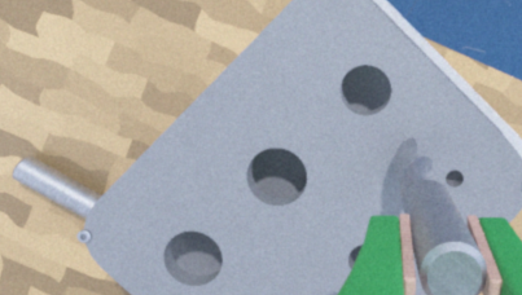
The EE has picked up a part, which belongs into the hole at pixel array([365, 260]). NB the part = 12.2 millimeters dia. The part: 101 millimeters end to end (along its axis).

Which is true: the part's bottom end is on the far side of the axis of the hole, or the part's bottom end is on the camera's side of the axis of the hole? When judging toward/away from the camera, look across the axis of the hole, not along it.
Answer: Camera's side
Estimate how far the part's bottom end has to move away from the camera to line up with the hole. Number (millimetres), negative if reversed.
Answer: 39.5
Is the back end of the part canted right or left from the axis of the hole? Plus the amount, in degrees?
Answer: Right, 2 degrees
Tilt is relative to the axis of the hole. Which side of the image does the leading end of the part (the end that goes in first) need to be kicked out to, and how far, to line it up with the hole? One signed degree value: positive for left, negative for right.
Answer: -2°
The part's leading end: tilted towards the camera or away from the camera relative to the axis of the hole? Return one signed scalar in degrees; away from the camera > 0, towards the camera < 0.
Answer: 4
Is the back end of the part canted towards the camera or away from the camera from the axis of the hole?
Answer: Towards
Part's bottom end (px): [408, 154]
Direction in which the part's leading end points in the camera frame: [-0.03, -0.12, 0.99]
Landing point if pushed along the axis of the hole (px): [408, 154]
